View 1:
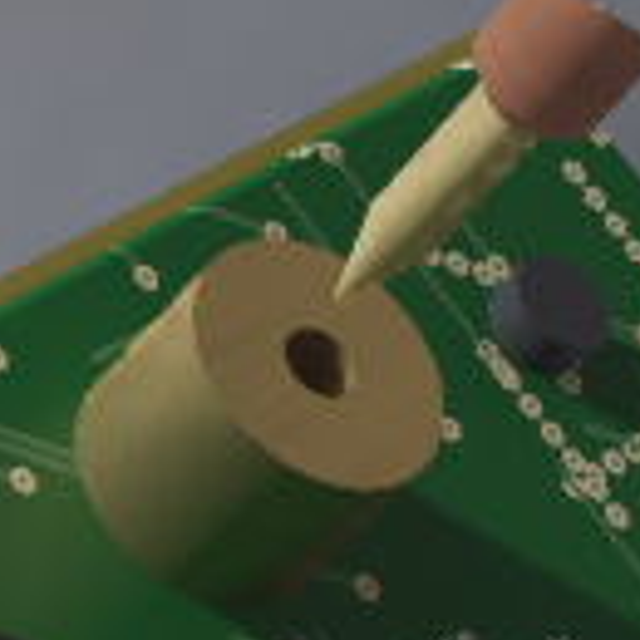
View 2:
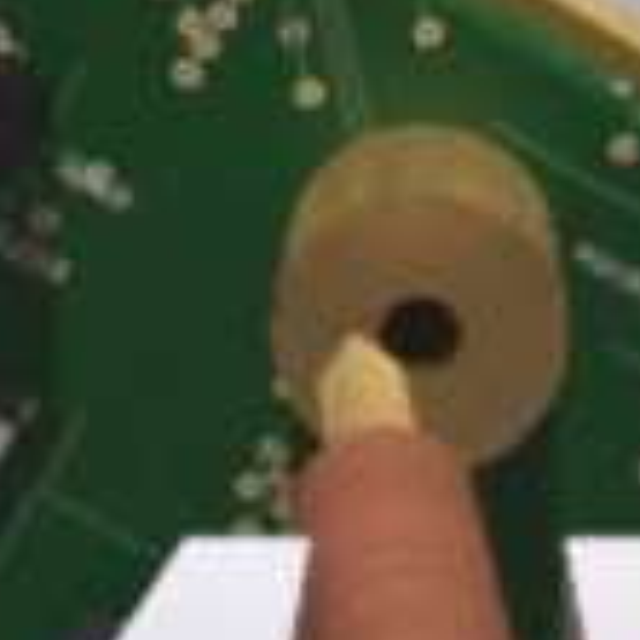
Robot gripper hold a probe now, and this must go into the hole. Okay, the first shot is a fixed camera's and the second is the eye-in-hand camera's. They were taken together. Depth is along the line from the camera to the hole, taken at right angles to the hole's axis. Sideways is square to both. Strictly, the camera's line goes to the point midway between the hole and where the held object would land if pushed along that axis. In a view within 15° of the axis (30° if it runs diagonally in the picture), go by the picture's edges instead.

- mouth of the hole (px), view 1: [319, 362]
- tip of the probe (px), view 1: [338, 299]
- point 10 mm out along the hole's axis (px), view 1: [403, 277]
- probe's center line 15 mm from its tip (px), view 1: [473, 150]
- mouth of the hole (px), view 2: [420, 336]
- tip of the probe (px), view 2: [354, 340]
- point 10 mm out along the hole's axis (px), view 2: [418, 402]
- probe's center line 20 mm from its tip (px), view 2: [380, 496]
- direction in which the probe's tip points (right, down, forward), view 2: [-0.10, -0.15, 0.98]
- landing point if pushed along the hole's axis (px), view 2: [359, 283]
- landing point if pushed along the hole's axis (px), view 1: [262, 377]
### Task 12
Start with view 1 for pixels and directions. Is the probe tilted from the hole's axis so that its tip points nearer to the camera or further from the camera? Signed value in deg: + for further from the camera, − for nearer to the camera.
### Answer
-5
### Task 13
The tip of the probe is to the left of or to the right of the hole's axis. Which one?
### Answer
left
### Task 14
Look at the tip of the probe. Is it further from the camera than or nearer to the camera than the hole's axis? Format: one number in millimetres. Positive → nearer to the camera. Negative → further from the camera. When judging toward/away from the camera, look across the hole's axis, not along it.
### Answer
4.8
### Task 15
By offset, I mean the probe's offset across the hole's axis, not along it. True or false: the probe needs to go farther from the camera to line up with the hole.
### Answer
True
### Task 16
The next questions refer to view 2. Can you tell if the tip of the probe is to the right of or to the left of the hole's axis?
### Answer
left
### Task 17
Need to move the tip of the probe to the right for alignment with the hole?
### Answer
yes
